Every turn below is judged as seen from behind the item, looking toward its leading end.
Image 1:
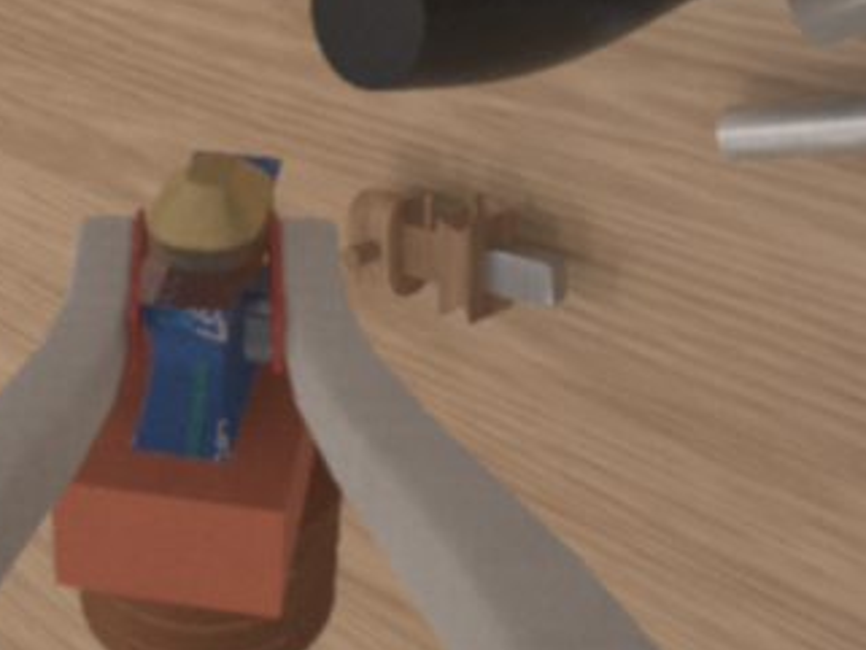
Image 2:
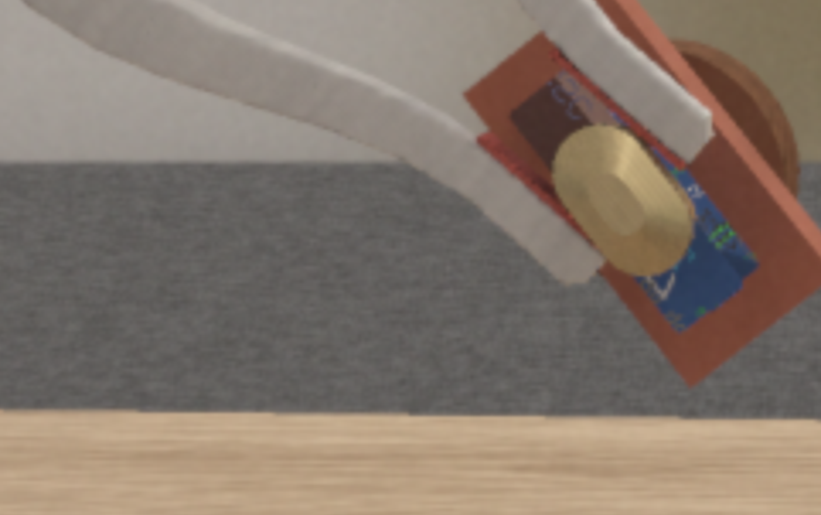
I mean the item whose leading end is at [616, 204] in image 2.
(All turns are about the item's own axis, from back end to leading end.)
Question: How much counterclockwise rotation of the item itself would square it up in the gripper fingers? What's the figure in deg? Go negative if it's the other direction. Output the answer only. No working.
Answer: -11
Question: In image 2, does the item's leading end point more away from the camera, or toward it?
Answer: toward
